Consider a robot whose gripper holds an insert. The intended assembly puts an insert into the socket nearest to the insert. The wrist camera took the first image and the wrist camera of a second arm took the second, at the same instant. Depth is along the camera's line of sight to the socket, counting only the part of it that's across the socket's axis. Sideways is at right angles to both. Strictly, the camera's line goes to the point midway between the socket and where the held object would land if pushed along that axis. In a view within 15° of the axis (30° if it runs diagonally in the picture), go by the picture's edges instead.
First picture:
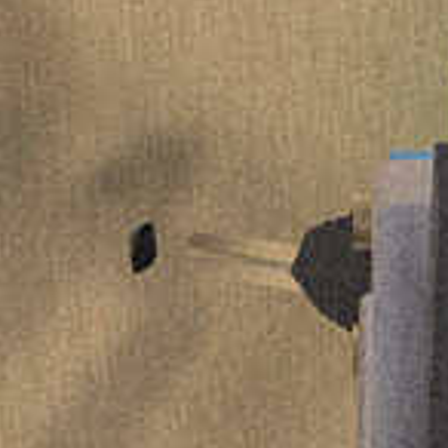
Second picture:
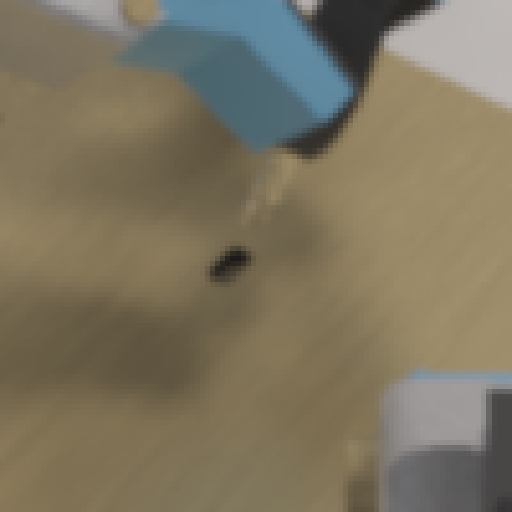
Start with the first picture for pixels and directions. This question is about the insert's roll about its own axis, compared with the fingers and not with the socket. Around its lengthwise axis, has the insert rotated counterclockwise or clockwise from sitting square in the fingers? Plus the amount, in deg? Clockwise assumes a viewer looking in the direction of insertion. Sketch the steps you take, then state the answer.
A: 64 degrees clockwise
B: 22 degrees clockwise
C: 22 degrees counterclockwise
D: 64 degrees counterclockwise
Across its tip, its midline runs from [194, 263] to [205, 239]
Square in the fingers, that would run from [193, 259] to [207, 243]
So it's rolled about 22° counterclockwise
Answer: C
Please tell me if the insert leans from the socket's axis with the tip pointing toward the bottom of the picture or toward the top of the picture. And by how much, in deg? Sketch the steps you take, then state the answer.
Tip at [200, 251]
20 mm back along its center line: [336, 275]
If it were straight, that would be at [314, 333]
The difference has a component of 59.5 px toward the top of the picture
At about 8.92 px/mm, that's 59.5 / 8.92 = 6.7 mm
Its back end leans asin(6.7 / 20) = 20° that way, so its tip points toward the bottom of the picture
Answer: down, 20 degrees
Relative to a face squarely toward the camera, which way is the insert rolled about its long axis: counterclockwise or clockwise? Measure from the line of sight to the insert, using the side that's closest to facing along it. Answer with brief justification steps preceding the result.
Across its tip, its midline runs from [194, 263] to [205, 239]
Square to the camera, that would run from [197, 264] to [203, 238]
So it's rolled about 24° clockwise
Answer: clockwise
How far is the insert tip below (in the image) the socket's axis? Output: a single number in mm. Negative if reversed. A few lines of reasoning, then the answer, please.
Tip at [200, 251], socket at [143, 247]
Gap along the axis ≈ 9.3 mm
Pushed straight in, it lands at [153, 218]
Its miss has a component of 30.1 px toward the top of the picture
Scale that way ≈ 8.04 px/mm
Offset = 30.1 / 8.04 = 3.7 mm
Answer: -3.7
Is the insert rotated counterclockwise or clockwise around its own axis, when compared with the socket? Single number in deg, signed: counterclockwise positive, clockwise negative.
24
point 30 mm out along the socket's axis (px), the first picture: [307, 370]
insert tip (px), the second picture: [256, 212]
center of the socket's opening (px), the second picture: [229, 265]
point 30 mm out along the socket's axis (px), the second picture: [228, 116]
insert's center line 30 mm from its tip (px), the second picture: [331, 63]
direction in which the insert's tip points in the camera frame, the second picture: [-0.37, 0.74, 0.56]
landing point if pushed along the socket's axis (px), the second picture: [256, 255]
